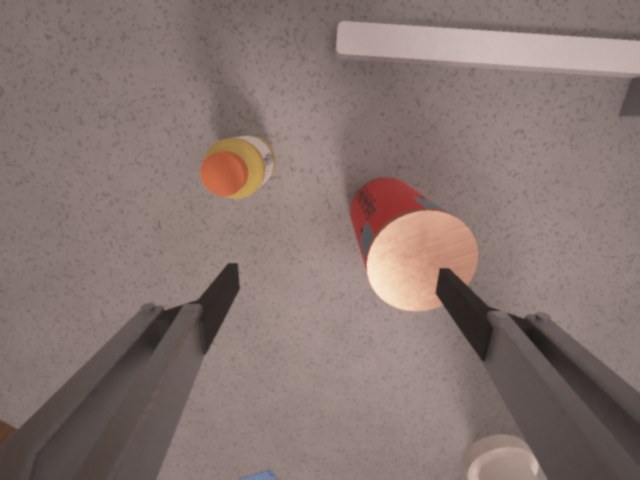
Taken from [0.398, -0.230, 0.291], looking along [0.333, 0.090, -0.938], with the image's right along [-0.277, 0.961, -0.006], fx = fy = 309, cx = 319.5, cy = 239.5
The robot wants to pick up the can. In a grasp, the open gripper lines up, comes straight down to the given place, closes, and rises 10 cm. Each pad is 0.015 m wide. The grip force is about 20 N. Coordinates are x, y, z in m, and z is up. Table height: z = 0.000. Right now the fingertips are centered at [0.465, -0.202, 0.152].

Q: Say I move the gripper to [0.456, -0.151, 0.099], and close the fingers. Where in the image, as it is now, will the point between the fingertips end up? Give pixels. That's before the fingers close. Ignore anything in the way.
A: [410, 248]

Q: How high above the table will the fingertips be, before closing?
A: 0.099 m

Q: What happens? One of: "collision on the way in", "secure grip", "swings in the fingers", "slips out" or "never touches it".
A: secure grip
